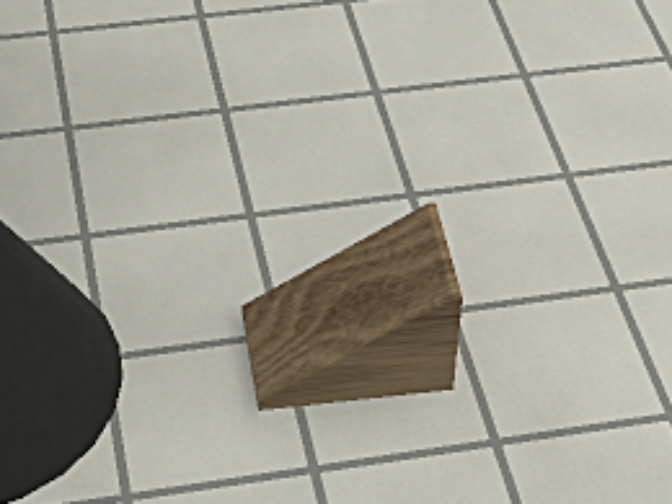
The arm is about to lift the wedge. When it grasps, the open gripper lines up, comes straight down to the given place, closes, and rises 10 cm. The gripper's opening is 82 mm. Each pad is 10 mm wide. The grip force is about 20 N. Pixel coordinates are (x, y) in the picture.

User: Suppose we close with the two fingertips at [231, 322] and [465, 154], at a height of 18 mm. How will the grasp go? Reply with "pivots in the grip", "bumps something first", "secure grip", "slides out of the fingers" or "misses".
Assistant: slides out of the fingers
